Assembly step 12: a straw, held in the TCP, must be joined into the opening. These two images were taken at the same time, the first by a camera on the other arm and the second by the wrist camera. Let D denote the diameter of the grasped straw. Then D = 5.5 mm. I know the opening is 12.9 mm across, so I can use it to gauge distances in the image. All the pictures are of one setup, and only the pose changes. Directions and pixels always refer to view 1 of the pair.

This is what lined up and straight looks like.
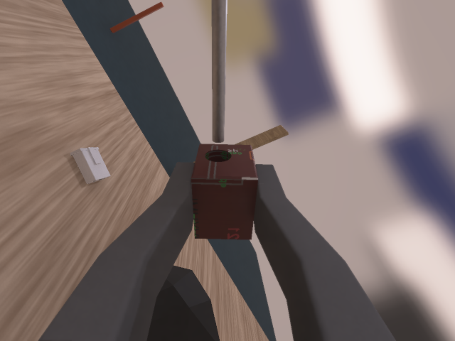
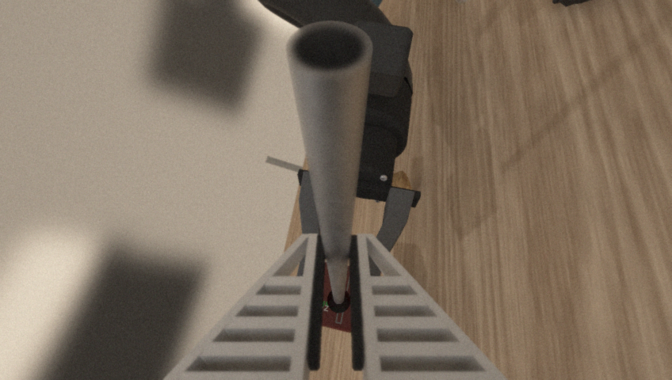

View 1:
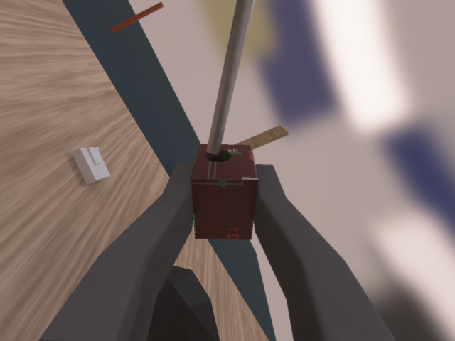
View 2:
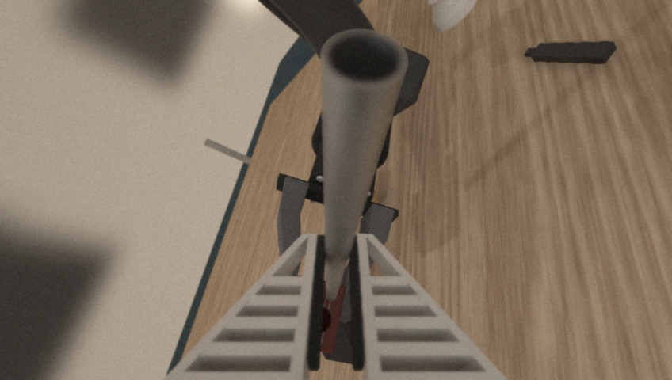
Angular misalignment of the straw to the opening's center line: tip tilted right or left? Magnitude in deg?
left, 11°

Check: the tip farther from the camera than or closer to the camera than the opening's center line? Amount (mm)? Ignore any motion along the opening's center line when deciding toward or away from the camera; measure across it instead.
closer, 11.5 mm

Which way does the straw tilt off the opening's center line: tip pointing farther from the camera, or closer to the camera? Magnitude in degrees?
closer, 2°

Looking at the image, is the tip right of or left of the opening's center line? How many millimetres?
left, 2.3 mm

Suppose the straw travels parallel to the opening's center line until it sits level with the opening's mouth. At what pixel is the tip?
(213, 167)

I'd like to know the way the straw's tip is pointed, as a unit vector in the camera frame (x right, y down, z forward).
[-0.22, 0.86, 0.47]

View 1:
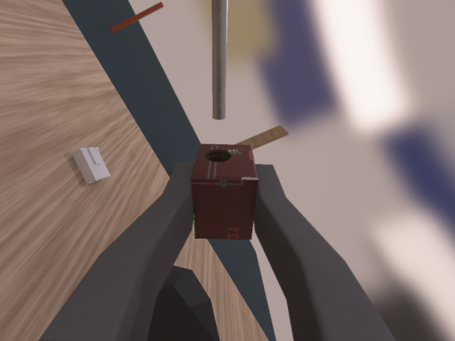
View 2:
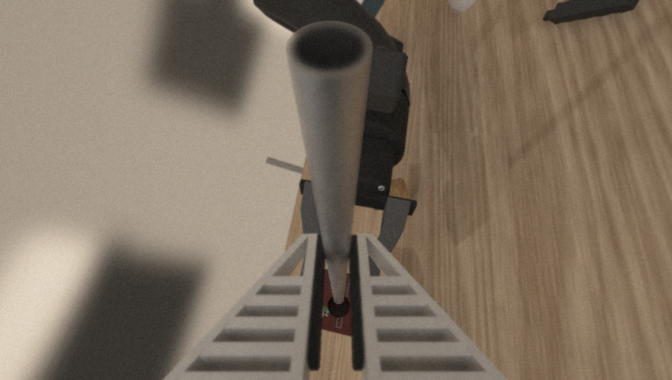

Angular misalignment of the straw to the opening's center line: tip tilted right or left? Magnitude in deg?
0°

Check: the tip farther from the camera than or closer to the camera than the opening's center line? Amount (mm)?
closer, 1.8 mm

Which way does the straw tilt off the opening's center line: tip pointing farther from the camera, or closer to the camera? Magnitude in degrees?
0°

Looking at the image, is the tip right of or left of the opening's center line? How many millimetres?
right, 0.2 mm

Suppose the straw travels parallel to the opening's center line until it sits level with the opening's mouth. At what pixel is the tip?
(218, 157)

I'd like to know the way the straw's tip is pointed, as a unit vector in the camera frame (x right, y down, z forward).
[-0.03, 0.86, 0.52]

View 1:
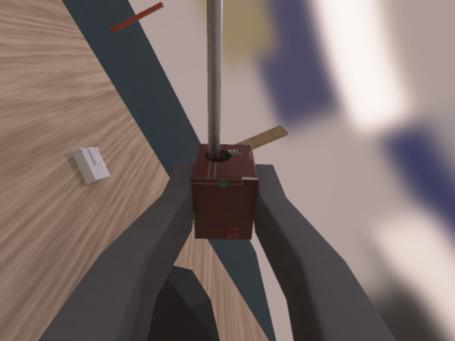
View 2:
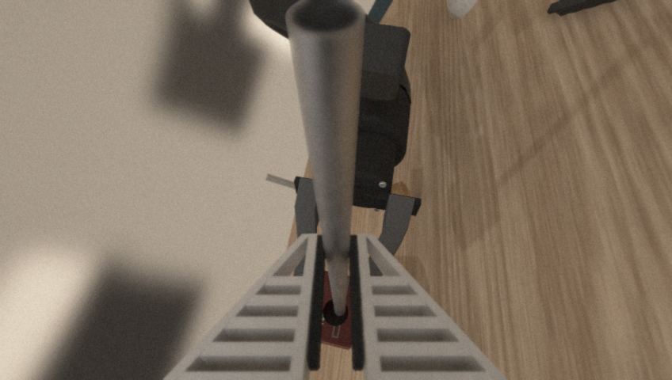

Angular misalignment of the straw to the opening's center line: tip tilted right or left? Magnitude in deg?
0°

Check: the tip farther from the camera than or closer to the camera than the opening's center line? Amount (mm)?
closer, 1.2 mm

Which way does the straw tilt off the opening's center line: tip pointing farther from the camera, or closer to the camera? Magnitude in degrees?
0°

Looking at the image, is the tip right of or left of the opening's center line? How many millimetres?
left, 2.0 mm

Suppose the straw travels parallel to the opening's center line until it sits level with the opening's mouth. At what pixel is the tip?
(213, 156)

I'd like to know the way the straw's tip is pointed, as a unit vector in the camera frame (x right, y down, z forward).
[-0.03, 0.86, 0.51]
